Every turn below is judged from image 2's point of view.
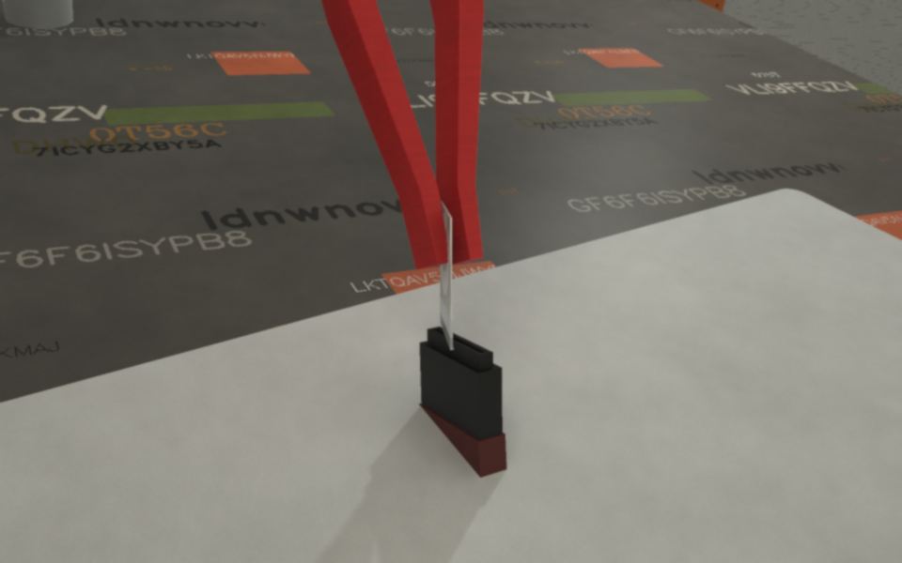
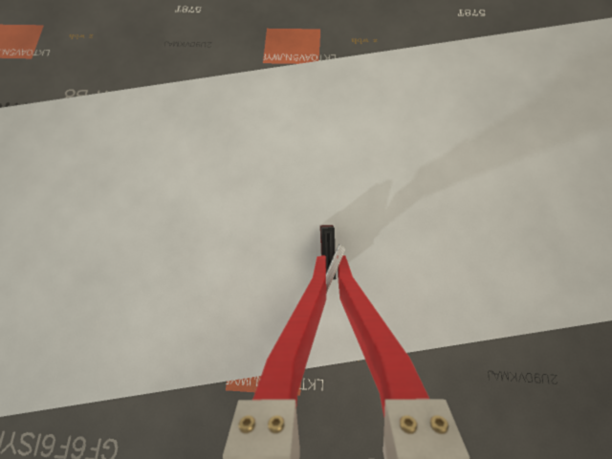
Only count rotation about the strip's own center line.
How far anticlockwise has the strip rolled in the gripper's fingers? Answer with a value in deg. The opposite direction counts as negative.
-24.7
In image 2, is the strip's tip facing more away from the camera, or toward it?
Away
